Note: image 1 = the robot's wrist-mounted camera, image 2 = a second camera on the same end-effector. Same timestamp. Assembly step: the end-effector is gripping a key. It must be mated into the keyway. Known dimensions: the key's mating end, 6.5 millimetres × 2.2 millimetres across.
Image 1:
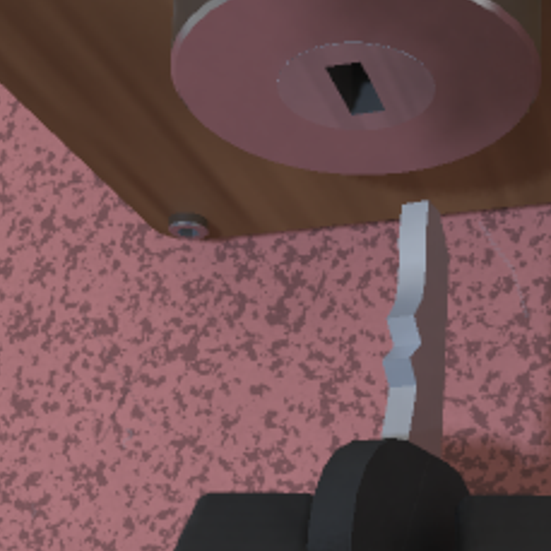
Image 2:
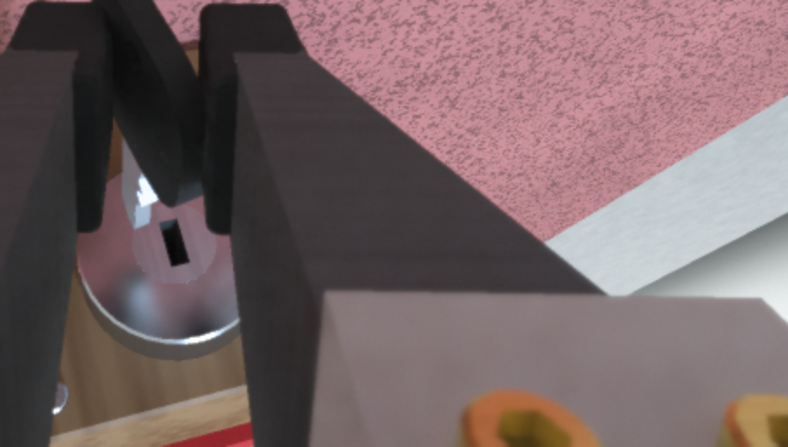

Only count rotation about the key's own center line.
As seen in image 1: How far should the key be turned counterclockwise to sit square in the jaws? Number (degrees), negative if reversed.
-26
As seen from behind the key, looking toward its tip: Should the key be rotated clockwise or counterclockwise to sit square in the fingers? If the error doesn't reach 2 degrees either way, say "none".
clockwise
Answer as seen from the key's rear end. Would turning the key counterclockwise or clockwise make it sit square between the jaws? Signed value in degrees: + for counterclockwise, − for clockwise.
-26
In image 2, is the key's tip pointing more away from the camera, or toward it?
away
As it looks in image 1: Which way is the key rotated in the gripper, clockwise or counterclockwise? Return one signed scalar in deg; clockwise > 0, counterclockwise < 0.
-26
